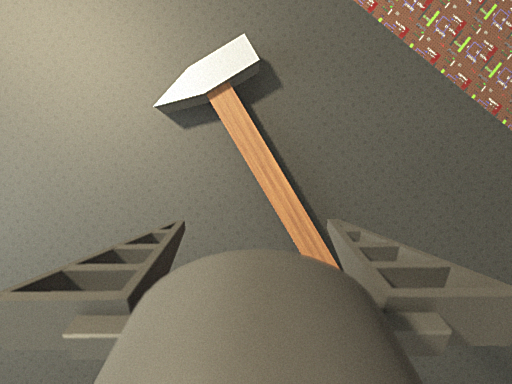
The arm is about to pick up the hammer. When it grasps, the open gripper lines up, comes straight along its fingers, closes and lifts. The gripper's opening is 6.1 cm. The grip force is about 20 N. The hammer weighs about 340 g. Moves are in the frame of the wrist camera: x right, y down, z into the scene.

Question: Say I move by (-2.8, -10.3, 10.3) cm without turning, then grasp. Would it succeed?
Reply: No

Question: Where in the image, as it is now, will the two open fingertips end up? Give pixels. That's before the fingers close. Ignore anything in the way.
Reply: (186, 85) and (259, 84)

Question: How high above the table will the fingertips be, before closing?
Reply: 1.1 cm

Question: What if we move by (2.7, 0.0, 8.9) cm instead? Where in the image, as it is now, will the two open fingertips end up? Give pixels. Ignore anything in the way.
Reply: (251, 210) and (330, 209)

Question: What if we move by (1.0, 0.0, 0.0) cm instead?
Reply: (208, 224) and (350, 223)
